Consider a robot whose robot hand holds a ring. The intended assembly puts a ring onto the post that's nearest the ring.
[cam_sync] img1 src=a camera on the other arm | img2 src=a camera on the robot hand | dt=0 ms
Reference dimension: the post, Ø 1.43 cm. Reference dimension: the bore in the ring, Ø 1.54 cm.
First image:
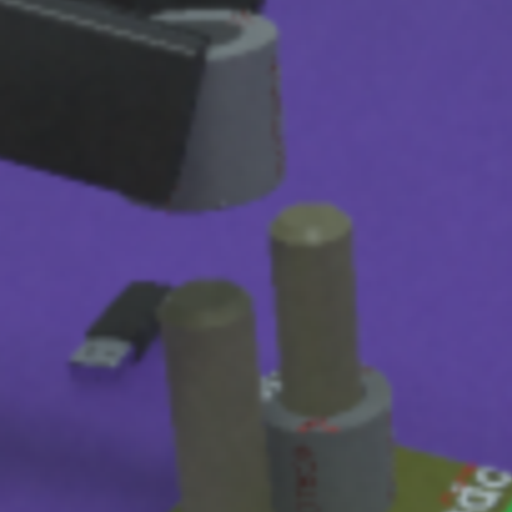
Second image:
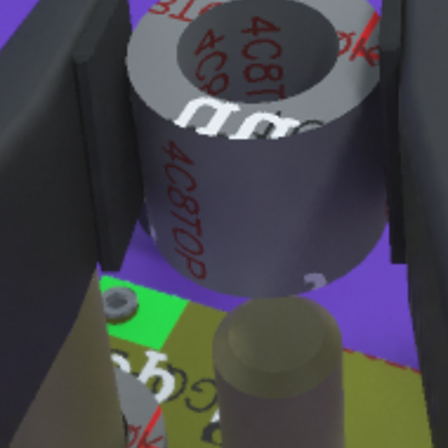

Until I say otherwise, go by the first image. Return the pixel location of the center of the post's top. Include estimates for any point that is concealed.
(204, 293)
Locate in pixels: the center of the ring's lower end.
(201, 178)
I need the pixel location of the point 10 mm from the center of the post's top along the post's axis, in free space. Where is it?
(198, 232)
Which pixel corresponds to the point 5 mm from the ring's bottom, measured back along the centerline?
(198, 146)
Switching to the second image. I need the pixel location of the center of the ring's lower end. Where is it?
(269, 206)
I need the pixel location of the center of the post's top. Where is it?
(276, 332)
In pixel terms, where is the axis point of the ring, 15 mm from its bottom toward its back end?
(261, 98)
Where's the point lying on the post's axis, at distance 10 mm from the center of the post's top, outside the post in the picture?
(272, 272)
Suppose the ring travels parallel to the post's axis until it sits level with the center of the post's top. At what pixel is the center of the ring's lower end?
(277, 323)
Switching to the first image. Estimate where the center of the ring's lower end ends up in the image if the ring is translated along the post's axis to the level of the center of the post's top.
(213, 293)
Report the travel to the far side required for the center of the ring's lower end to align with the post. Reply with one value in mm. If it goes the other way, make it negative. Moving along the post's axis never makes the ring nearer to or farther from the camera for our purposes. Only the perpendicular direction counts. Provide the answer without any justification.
0
